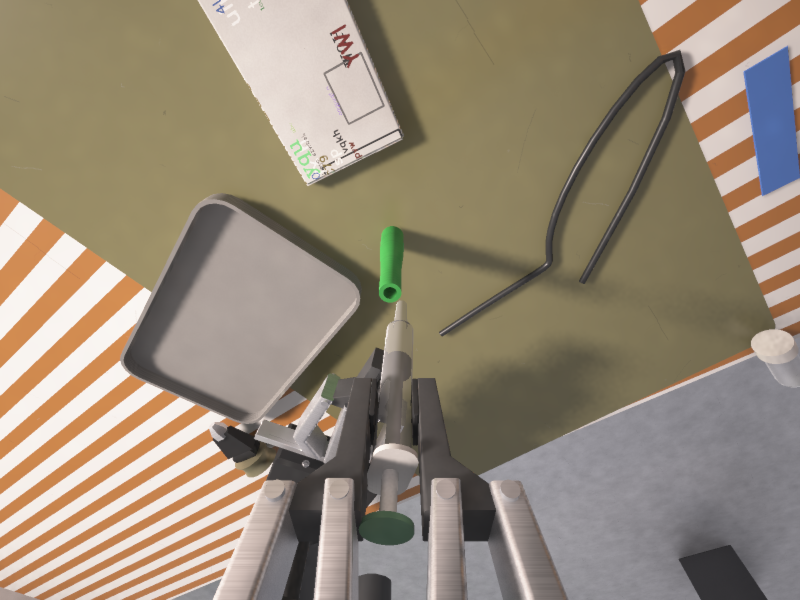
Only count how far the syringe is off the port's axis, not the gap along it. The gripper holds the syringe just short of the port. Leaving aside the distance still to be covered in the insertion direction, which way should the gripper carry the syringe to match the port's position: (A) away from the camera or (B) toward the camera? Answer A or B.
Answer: A

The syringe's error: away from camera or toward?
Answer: Toward the camera.

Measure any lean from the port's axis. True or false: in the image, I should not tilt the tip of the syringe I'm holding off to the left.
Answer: False

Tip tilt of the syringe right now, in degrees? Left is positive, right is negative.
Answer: -2°

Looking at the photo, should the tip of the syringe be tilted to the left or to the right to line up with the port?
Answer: To the left.

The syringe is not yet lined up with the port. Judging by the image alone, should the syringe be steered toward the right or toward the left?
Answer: Toward the left

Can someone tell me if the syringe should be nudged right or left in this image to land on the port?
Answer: It should be nudged left.

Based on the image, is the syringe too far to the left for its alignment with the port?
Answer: No
